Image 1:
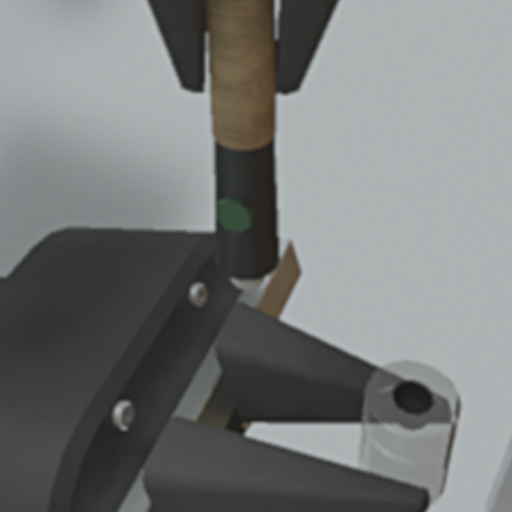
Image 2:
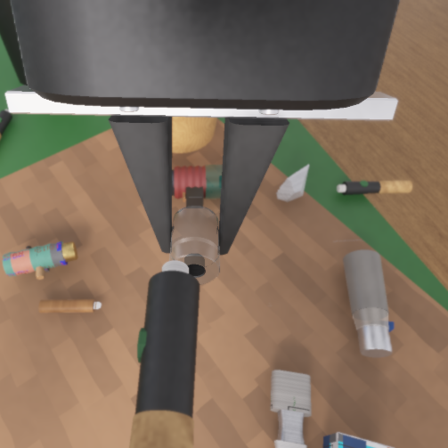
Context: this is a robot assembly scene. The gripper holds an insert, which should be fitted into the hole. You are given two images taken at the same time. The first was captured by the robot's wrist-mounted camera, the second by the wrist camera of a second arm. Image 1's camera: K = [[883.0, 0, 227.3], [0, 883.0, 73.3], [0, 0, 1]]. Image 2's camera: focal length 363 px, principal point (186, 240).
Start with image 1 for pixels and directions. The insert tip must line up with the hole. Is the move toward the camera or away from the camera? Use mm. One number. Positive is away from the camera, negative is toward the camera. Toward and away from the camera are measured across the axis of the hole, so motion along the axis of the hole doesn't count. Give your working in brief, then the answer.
Image 1: tip at (248, 277), hole at (413, 396)
Image 2: tip at (175, 268), hole at (194, 271)
Let g be the gap along the axis, d the offset away from image 1's camera, and s the offset to the right in image 1
s ≈ -30.9 mm
In image 1 it looks 13.0 mm out along the axis: 0.63 g + 0.77 d + 0.11 s = 13.0
In image 2 it looks -0.5 mm out along the axis: 0.81 g - 0.15 d + 0.57 s = -0.5
Solving: g = 21.8 mm, d = 3.5 mm
Answer: -3.5
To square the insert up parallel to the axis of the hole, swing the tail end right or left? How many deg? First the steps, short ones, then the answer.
Tip at (248, 277)
50 mm back along its center line: (241, 31)
If it were straight, that would be at (249, 31)
The difference has a component of 8.5 px left
At about 6.75 px/mm, that's 8.5 / 6.75 = 1.3 mm
Its tail end leans asin(1.3 / 50) = 1° that way, so its tip points right
Answer: Right, 1°
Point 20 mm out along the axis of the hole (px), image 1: (425, 320)
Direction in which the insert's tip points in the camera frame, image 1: [0.03, 0.85, 0.53]
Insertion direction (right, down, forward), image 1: [0.01, 0.85, 0.53]
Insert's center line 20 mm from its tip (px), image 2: (169, 351)
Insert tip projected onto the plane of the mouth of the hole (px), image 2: (180, 202)
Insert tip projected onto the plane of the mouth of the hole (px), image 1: (247, 360)
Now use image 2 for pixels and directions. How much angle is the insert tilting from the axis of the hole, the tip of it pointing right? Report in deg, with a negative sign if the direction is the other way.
0
